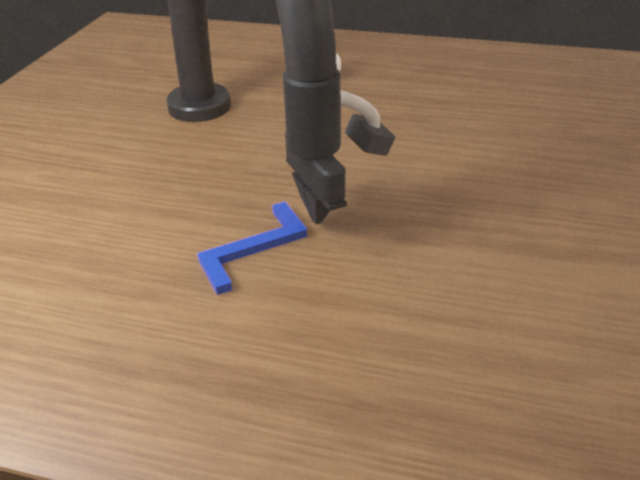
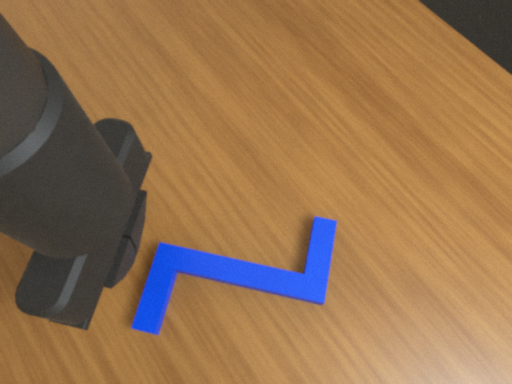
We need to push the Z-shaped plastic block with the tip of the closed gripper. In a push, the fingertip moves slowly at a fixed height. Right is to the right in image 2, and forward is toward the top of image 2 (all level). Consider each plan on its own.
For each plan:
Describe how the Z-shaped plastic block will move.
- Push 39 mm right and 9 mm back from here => It slides along with almost no turn.
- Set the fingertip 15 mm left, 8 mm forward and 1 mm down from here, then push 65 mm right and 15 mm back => It slides along with almost no turn.
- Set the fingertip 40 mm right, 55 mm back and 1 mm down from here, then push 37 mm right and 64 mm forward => It slides, and turns clockwise by about 15° (seen from above).
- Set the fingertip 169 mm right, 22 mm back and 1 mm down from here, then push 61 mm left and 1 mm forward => It slides along with almost no turn.
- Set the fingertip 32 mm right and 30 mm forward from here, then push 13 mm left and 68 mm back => It slides, and turns counterclockwise by about 30° (seen from above).
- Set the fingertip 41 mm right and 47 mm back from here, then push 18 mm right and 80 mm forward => It slides, and turns clockwise by about 40° (seen from above).
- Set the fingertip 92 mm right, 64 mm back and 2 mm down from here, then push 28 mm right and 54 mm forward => It slides, and turns counterclockwise by about 20° (seen from above).
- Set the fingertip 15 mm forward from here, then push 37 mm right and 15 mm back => It slides along with almost no turn.
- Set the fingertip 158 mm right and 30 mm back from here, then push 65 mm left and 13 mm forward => It slides along with almost no turn.
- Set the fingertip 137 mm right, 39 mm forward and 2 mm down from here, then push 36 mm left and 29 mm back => It slides along with almost no turn.
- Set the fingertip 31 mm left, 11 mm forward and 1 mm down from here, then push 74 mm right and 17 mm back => It slides along with almost no turn.
